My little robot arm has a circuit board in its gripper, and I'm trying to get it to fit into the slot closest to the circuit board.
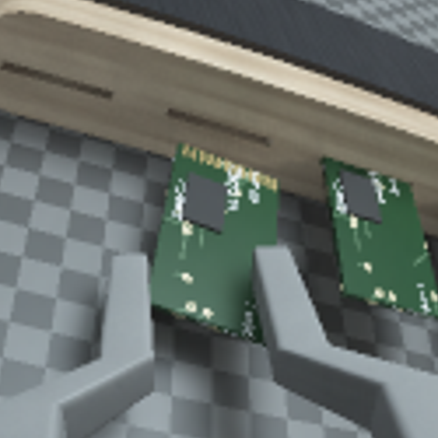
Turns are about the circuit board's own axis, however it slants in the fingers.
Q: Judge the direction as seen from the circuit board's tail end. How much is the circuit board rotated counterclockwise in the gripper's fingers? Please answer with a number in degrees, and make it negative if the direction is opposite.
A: -21
